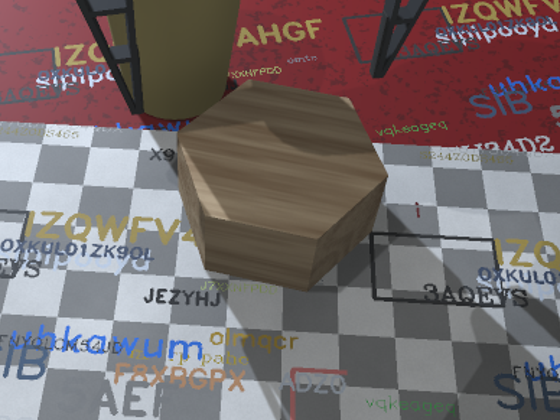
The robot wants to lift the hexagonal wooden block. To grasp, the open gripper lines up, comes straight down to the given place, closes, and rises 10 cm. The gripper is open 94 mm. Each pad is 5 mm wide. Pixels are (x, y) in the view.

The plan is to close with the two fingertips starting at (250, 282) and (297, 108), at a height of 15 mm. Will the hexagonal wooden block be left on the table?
No.
